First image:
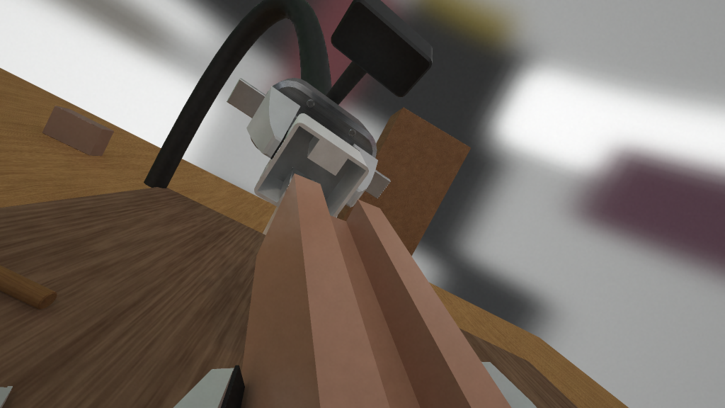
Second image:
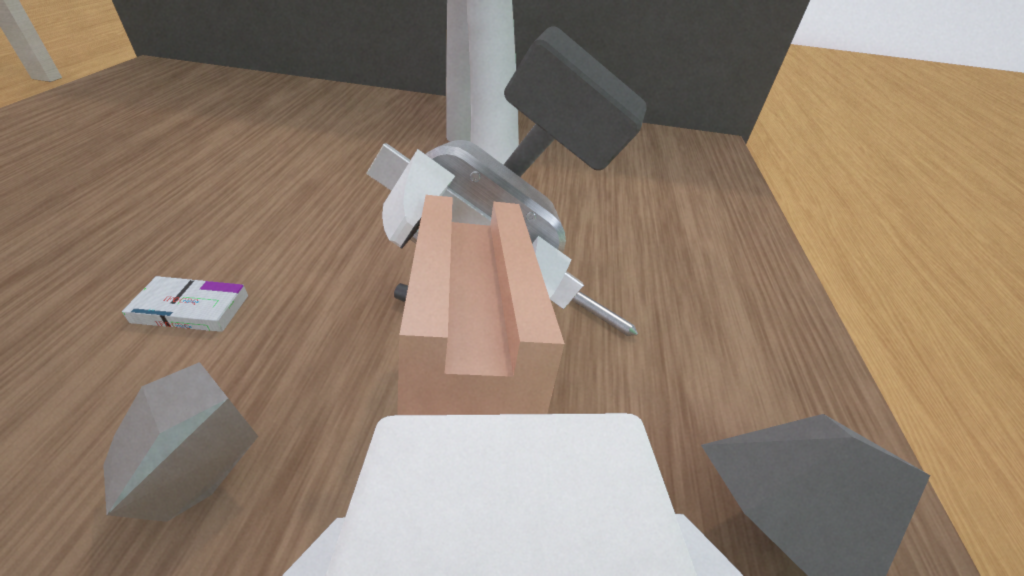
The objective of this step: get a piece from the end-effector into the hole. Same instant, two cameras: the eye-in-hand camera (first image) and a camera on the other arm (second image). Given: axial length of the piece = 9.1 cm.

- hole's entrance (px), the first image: [312, 180]
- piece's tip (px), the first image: [319, 231]
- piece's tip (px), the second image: [475, 400]
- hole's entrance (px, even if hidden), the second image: [510, 503]
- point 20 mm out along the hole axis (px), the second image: [509, 419]
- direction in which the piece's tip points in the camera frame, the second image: [0.10, 0.51, -0.86]
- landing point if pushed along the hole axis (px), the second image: [464, 528]
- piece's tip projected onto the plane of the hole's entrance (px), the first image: [318, 200]
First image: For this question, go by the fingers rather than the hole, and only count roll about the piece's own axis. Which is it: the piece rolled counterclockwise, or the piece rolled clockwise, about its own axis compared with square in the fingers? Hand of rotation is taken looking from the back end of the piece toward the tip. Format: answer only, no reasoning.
clockwise
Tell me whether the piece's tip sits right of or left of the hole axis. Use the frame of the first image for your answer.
right
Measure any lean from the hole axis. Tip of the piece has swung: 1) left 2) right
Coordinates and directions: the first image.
1
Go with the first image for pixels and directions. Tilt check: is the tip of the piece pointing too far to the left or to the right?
left
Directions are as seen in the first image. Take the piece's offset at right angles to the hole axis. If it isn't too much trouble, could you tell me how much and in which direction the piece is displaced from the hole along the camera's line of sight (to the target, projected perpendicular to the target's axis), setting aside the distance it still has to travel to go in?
10.0 mm away from the camera
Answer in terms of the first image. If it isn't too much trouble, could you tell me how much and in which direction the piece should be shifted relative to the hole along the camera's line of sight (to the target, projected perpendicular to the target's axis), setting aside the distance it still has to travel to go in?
10.0 mm toward the camera
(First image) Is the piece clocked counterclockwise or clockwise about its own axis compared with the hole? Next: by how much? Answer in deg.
counterclockwise, 8.3 degrees
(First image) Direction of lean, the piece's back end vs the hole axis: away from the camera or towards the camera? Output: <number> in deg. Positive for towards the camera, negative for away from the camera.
-0.8
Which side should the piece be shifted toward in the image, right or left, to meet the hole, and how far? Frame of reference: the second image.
Right, 7.8 mm
